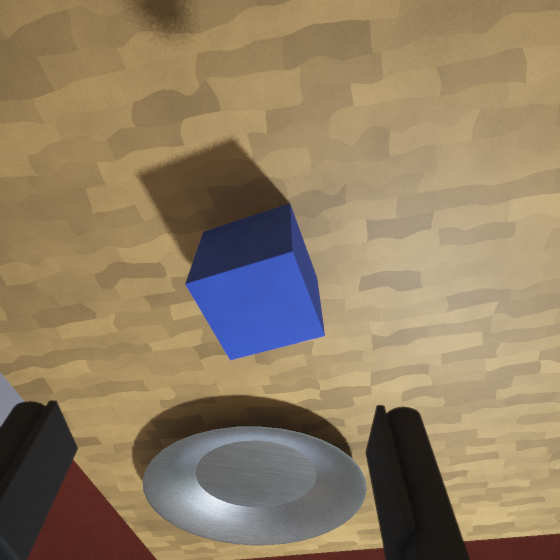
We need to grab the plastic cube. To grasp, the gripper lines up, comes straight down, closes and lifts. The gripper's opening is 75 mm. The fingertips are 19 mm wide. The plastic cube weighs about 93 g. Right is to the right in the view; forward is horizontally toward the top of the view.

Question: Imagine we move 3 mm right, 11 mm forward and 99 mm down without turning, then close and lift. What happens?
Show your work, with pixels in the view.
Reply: Open fingertips: [167, 214] and [338, 217]
Their height above the table: 22 mm
Way in: clear.
The fingers overlap it by 25 mm from their tips.
They only catch its edge, so the first finger pushes it aside.
Answer: A finger catches its edge, and pushes it aside.
